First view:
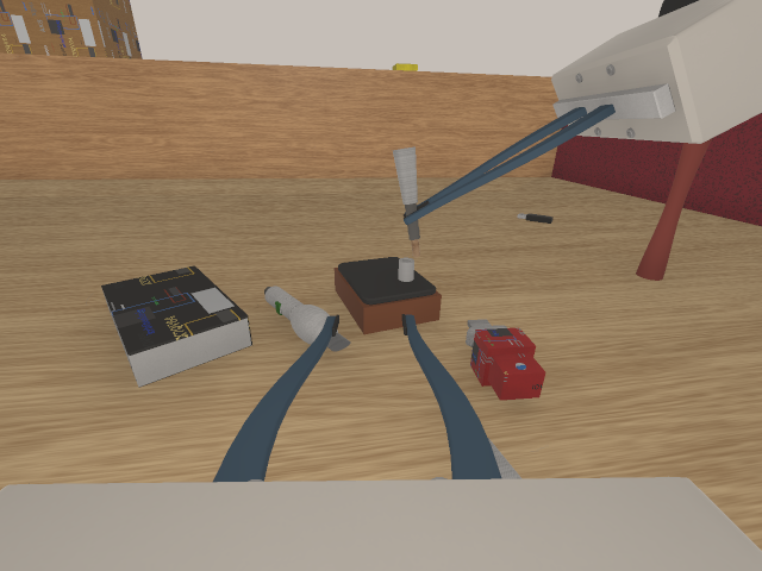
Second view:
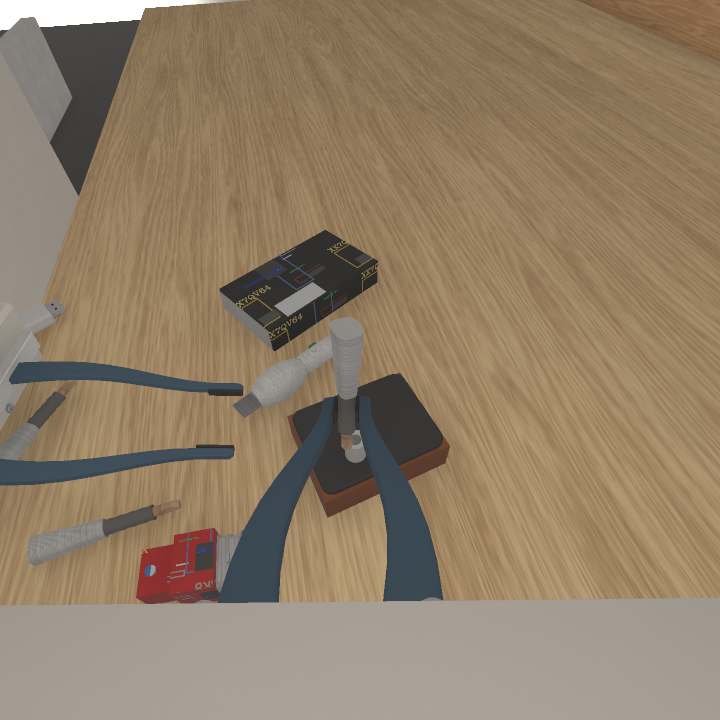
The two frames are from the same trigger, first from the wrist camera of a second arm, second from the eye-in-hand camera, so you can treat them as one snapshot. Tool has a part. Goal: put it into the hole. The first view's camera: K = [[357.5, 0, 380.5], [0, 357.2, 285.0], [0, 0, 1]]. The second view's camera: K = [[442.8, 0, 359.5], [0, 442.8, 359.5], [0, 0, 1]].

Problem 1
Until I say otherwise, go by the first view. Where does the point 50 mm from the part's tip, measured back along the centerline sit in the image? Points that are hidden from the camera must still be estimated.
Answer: [407, 178]
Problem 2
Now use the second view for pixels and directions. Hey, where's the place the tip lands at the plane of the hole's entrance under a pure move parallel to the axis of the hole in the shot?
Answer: [347, 451]
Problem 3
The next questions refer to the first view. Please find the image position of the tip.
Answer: [416, 256]
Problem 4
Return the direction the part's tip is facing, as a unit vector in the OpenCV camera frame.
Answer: [0.15, 0.92, 0.37]
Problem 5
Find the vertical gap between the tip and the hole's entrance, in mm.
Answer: 4 mm
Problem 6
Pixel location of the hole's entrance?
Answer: [406, 260]
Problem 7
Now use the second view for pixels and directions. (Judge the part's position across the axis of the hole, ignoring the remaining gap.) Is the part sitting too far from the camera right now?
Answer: No
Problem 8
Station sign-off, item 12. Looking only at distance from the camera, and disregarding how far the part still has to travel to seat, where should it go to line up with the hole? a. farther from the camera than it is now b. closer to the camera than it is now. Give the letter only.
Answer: a
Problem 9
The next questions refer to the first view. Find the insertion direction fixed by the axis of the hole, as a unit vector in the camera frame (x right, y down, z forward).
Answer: [-0.02, 0.91, 0.41]
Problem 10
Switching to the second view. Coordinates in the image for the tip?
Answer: [346, 446]
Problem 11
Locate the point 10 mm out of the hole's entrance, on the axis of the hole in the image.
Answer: [354, 428]
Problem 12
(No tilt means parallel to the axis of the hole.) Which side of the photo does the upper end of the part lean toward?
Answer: The right.
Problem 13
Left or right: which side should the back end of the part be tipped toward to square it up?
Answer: Left
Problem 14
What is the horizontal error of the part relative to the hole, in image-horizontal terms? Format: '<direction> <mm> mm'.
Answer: left 4 mm
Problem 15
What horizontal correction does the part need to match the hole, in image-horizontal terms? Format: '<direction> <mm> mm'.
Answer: right 4 mm
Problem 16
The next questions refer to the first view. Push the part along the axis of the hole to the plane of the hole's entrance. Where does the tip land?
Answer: [416, 262]
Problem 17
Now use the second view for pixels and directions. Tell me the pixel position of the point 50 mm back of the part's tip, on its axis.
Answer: [346, 363]
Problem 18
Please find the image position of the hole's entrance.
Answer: [355, 439]
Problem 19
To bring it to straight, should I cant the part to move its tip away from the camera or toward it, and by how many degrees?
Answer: Tip away from the camera, 10°
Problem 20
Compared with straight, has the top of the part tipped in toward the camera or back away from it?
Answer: It has tipped 10 degrees back away from the camera.
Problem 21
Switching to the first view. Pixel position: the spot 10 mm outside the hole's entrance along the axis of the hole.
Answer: [407, 246]
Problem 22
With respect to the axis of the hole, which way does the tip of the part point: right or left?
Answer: right
